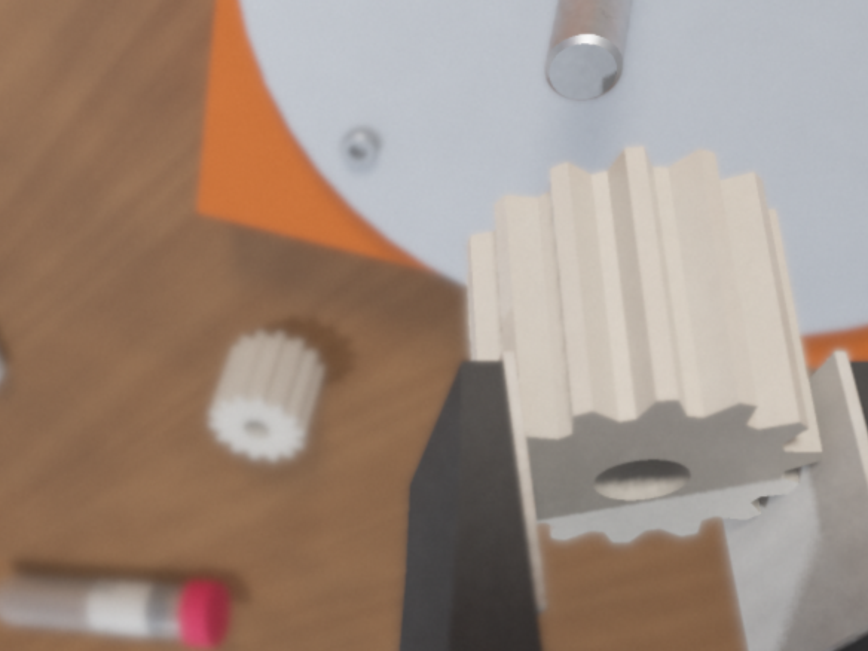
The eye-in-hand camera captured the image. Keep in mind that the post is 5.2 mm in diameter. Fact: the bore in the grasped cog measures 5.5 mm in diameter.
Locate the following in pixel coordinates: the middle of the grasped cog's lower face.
(614, 247)
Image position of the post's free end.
(582, 72)
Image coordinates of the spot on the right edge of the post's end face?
(622, 73)
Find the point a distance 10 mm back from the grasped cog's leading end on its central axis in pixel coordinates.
(629, 378)
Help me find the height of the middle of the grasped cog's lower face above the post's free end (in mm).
11
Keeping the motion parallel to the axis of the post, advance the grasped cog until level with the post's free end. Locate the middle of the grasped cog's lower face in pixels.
(628, 139)
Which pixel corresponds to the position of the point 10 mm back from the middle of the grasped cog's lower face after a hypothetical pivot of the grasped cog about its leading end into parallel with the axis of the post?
(599, 360)
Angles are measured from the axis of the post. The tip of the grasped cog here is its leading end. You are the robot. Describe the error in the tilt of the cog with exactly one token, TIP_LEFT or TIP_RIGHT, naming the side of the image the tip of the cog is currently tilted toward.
TIP_LEFT
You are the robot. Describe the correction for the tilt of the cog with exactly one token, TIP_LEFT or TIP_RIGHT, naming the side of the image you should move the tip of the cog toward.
TIP_RIGHT
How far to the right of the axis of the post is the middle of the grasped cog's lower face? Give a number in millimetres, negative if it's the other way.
4
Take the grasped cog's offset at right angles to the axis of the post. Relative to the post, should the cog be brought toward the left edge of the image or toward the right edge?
It should be brought toward the left edge.
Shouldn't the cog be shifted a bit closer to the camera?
Yes
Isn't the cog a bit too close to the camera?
No
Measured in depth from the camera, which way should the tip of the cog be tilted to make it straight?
Away from the camera
